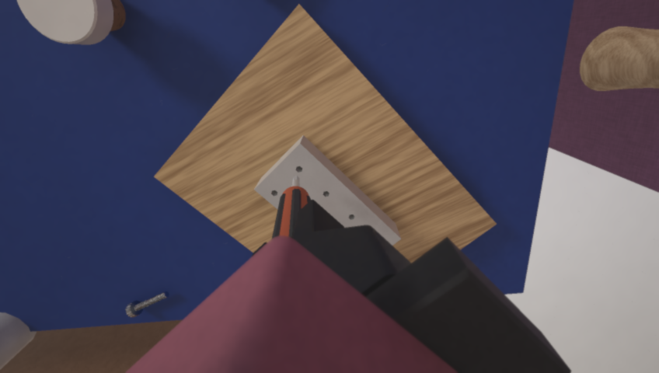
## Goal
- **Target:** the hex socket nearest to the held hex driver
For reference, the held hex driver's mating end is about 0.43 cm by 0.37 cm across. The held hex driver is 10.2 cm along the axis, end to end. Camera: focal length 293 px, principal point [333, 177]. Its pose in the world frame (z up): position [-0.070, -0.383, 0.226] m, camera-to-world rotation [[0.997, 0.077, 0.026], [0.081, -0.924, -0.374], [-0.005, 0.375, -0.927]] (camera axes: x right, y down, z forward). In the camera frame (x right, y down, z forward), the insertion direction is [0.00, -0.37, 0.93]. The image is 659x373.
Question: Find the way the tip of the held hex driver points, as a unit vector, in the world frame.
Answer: [-0.11, -0.15, -0.98]
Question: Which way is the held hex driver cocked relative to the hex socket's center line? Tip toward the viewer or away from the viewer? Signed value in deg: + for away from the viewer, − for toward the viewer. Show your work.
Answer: If it were straight, the held hex driver would be seen about 23° from end-on
It's seen about 14° from end-on
Its tail end leans 23 - 14 = 9° toward the viewer, so its tip points away from the viewer
Final answer: 9
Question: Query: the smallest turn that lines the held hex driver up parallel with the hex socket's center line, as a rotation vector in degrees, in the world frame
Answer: [9, -6, 0]
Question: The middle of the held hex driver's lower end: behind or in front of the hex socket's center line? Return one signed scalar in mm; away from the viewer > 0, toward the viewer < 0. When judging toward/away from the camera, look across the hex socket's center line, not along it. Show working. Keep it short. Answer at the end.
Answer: Tip at [296, 178], hex socket at [299, 169]
Gap along the axis ≈ 18.6 mm
Pushed straight in, it lands at [299, 168]
Its miss has a component of 1.1 px toward the viewer
Scale that way ≈ 1.41 px/mm
Offset = 1.1 / 1.41 = 0.8 mm
Final answer: -0.8
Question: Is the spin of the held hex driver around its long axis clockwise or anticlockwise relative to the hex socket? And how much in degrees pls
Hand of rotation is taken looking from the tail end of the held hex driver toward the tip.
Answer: Can't tell exactly from this view: somewhere between 11 degrees clockwise and 29 degrees anticlockwise. A closer look or another angle would help.
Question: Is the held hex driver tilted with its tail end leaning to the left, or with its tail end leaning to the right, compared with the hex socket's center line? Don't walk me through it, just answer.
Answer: right
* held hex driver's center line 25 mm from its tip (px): [295, 190]
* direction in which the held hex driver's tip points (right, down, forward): [-0.11, -0.24, 0.97]
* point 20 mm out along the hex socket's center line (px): [295, 180]
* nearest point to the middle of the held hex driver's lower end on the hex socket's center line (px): [295, 179]
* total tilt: 11 degrees
